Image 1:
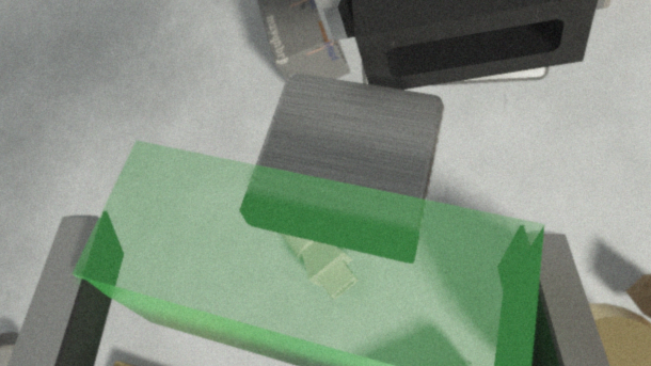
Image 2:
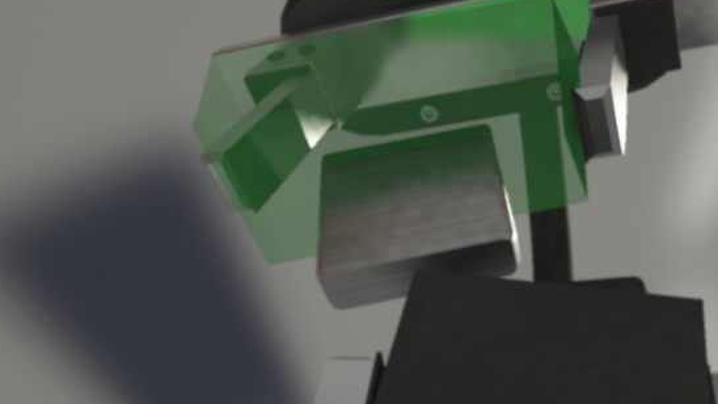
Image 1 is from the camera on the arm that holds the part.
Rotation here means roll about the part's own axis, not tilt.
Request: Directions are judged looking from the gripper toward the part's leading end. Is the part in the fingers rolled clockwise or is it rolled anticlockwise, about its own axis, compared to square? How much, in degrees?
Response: 9° anticlockwise
